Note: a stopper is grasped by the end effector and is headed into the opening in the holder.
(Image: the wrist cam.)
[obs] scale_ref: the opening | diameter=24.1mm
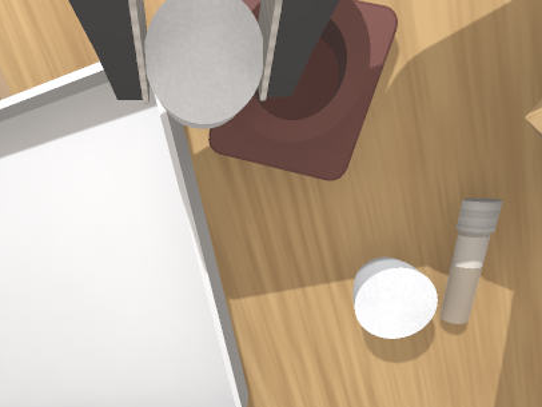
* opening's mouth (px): [297, 67]
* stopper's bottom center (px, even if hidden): [201, 86]
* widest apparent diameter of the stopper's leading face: 85 px
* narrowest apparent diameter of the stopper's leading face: 75 px
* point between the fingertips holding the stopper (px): [203, 79]
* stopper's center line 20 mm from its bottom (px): [203, 63]

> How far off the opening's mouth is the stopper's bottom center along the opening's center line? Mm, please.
Hard to tell when looking along the axis: about 0 to 9 mm. A look from the side would settle it.
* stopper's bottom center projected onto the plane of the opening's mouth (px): [203, 88]

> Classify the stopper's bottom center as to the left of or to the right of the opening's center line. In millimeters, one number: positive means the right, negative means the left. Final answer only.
-24

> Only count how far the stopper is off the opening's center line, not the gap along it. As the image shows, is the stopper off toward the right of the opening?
No

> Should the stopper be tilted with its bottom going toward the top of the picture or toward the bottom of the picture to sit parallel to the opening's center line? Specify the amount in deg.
up, 6 deg

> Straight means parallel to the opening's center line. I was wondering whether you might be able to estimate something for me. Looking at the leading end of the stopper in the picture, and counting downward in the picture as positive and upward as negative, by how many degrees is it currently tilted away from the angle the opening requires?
+6°

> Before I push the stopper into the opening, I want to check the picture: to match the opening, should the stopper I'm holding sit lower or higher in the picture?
higher

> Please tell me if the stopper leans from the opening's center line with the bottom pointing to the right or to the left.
left
